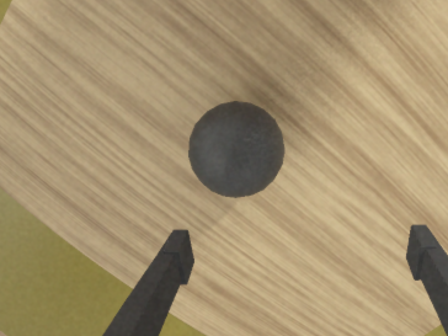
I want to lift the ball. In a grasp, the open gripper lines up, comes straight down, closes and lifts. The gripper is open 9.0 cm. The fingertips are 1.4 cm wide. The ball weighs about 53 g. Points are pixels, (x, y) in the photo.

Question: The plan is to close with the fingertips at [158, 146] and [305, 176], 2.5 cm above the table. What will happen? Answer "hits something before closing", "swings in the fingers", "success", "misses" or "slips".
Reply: success
